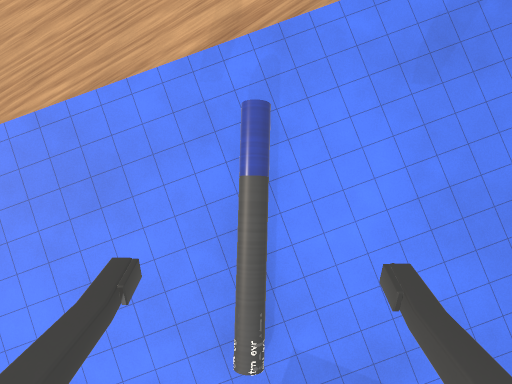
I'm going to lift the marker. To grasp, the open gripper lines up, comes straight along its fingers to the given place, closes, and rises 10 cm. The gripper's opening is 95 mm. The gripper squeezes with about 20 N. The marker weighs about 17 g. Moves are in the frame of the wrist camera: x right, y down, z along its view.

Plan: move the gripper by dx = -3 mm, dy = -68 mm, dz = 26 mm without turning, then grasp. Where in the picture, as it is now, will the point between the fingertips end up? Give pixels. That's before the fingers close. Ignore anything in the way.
(252, 112)

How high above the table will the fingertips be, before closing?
32 mm

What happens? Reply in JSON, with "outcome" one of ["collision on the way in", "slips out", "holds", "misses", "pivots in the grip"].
{"outcome": "misses"}

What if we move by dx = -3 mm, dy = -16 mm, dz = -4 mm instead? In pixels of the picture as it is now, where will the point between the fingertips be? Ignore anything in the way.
(251, 229)

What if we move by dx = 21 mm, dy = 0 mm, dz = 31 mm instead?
(301, 255)
